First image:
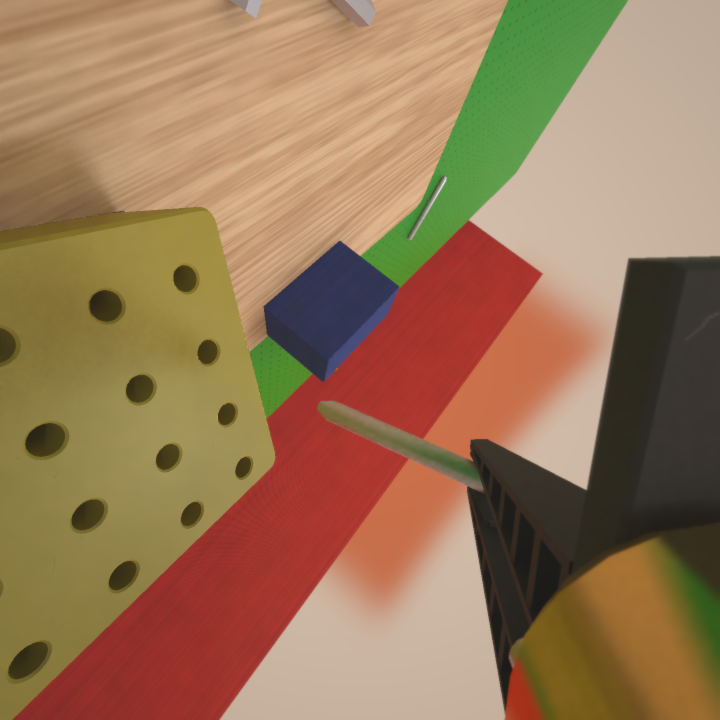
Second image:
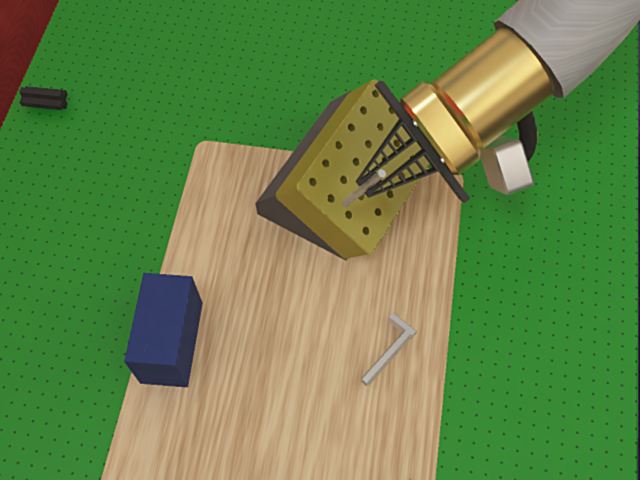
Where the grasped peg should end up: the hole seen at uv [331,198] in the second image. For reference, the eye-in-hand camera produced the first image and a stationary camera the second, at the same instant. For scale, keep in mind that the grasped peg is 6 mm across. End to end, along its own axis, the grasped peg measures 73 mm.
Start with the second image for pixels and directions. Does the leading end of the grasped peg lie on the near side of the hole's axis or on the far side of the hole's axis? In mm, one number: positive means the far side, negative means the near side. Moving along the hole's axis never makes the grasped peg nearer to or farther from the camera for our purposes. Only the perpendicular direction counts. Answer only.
-7.4
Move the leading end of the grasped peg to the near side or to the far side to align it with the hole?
Far side
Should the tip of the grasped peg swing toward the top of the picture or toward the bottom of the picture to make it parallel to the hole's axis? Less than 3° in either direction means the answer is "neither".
Up
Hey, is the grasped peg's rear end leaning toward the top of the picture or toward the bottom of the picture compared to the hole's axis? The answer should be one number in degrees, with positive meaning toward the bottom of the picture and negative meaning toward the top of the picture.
-10
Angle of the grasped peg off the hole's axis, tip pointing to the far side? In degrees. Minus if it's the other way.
4
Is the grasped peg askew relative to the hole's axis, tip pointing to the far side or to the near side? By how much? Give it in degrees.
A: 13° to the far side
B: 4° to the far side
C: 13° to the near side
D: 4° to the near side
B
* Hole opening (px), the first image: (228, 414)
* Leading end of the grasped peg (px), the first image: (320, 405)
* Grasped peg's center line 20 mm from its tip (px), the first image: (380, 433)
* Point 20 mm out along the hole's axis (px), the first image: (278, 428)
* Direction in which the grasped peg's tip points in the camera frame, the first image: [-0.85, -0.32, 0.41]
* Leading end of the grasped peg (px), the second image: (343, 204)
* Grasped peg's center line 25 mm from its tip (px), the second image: (355, 194)
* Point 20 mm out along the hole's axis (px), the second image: (343, 194)
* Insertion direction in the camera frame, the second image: [-0.48, 0.12, 0.87]
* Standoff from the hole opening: 27.8 mm
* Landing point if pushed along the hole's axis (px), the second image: (327, 210)
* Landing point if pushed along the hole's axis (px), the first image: (250, 389)
